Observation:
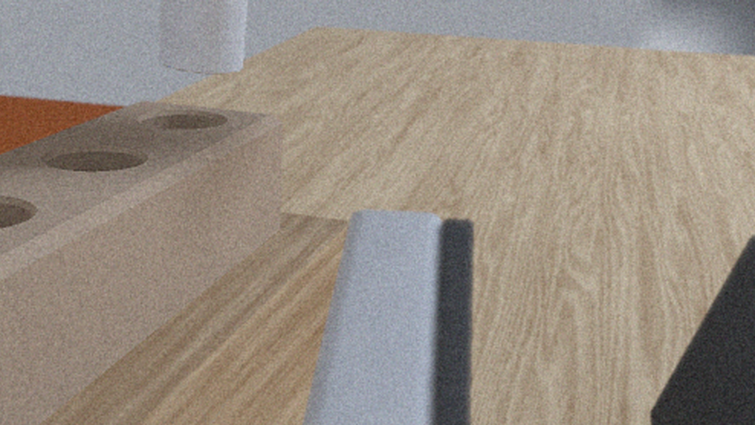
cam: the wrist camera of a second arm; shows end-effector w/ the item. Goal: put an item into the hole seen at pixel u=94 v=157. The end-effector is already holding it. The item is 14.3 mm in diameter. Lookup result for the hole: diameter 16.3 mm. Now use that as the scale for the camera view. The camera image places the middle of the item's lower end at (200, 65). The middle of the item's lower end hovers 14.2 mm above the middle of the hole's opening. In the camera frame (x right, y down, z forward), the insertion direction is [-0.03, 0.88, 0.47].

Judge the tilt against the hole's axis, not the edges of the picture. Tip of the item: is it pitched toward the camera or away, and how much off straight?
Away, 2°
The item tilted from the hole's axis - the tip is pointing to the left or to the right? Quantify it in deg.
left, 4°
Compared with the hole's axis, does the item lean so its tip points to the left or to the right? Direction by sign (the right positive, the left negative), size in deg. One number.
-4
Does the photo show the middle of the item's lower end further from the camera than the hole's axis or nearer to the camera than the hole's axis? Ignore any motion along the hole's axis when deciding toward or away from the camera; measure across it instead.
further
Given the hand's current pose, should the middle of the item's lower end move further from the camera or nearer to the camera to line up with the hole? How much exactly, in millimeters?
nearer, 6 mm
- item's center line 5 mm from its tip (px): (202, 34)
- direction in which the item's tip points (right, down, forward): [-0.10, 0.87, 0.49]
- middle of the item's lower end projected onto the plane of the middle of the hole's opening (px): (201, 149)
